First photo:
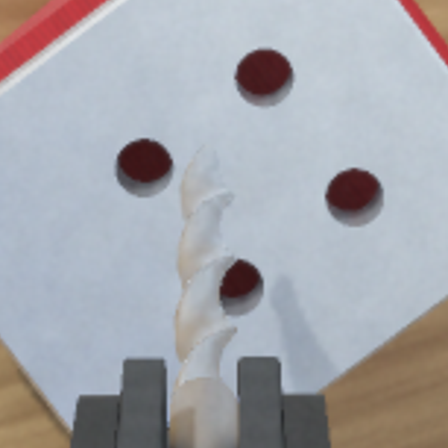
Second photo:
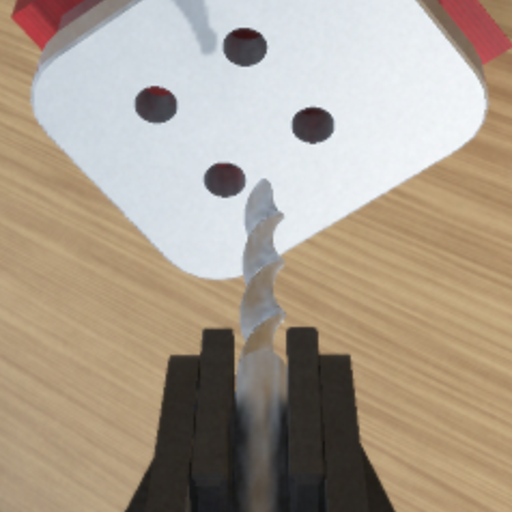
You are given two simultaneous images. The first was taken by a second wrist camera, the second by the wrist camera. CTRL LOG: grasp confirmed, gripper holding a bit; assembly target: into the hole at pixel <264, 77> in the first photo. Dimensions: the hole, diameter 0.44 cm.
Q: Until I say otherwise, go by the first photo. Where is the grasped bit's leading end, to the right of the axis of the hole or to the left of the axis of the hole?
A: left
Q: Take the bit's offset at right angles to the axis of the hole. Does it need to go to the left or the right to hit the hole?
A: right
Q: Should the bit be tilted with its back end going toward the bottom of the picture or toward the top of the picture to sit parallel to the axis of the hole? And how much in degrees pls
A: up, 12 degrees
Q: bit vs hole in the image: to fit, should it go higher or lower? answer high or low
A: high
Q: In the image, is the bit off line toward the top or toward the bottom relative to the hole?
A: Toward the bottom
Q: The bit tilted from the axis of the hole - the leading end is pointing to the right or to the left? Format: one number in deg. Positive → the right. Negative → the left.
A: +1
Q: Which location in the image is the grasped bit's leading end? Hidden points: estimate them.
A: (207, 169)
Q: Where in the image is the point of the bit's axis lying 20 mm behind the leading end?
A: (205, 300)
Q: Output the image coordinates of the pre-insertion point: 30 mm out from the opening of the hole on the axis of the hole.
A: (282, 157)
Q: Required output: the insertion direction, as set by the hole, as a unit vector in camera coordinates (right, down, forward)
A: [0.01, -0.06, 1.00]
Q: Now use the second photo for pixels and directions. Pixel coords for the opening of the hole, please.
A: (224, 180)
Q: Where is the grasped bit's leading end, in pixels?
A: (264, 196)
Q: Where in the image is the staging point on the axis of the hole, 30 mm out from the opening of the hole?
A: (209, 381)
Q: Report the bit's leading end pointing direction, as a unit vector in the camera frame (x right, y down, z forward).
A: [0.03, -0.27, 0.96]
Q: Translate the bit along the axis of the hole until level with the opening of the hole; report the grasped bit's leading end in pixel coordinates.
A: (266, 140)
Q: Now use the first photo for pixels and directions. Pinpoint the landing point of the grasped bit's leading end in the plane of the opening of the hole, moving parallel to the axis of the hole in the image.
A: (206, 142)
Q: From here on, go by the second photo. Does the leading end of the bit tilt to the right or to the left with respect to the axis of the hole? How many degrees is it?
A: 0 degrees
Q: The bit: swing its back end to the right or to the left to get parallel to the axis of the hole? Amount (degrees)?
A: 0 degrees
